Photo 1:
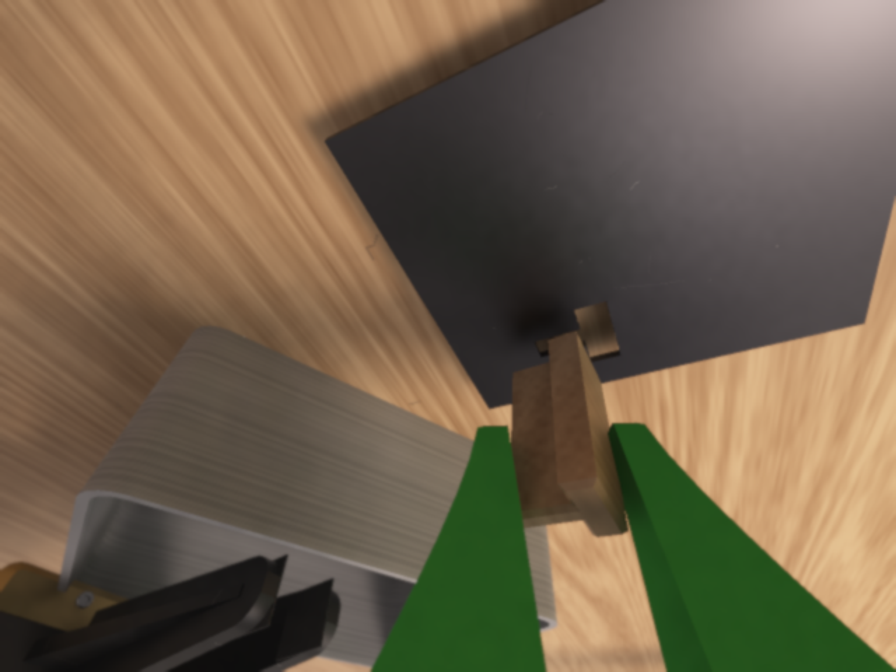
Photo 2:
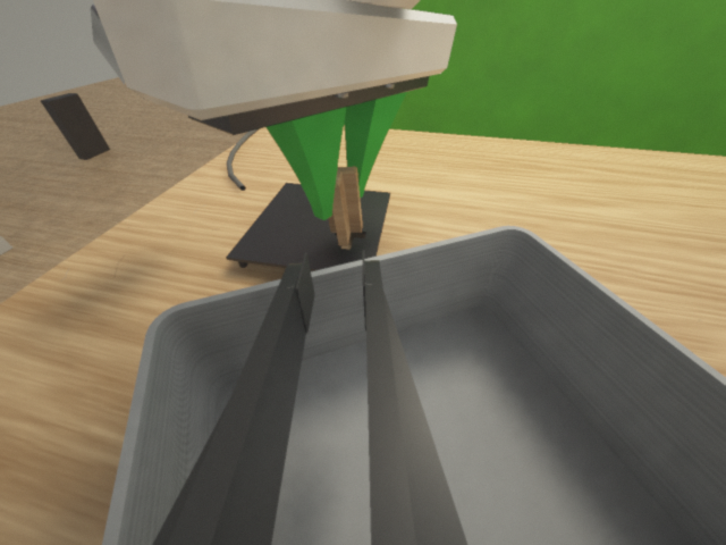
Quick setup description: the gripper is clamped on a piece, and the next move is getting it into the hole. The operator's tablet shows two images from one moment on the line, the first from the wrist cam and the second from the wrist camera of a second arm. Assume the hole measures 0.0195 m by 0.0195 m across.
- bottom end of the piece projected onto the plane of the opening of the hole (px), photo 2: (346, 245)
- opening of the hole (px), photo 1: (574, 340)

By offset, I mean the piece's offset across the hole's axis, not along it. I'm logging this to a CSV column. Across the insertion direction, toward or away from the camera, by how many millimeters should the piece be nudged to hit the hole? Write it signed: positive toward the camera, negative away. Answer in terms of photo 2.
-6.5

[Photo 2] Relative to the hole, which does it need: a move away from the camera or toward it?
away
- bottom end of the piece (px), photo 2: (345, 236)
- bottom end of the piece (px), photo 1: (551, 366)
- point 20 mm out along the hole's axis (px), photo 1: (588, 402)
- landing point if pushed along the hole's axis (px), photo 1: (548, 346)
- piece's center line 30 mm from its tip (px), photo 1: (559, 473)
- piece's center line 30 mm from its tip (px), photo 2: (339, 191)
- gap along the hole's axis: 7.0 mm

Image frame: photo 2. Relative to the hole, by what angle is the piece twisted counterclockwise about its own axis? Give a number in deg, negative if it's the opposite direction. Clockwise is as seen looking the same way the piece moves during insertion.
6

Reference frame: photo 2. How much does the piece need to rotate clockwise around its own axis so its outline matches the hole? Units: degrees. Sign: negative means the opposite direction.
6
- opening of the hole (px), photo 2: (348, 239)
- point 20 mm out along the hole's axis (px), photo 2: (347, 211)

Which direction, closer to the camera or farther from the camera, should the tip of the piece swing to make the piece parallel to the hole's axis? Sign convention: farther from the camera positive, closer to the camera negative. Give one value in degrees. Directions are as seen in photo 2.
-2

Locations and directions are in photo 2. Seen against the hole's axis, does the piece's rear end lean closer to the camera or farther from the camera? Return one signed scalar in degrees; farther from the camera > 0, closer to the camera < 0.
-2

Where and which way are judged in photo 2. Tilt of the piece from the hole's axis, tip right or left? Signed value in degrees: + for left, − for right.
-5

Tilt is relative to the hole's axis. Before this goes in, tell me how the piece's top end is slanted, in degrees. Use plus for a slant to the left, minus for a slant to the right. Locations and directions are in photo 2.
+5°

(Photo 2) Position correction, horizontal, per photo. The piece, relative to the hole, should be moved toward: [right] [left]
Right

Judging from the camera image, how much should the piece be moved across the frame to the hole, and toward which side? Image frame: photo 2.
1.7 mm toward the right
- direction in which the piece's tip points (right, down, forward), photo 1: [0.13, -0.64, 0.75]
